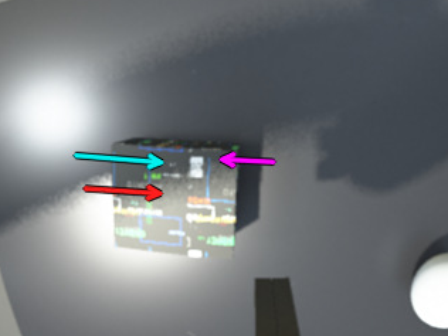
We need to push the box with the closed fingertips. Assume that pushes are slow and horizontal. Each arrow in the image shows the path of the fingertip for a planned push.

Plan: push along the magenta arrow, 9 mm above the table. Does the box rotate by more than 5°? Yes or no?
Yes
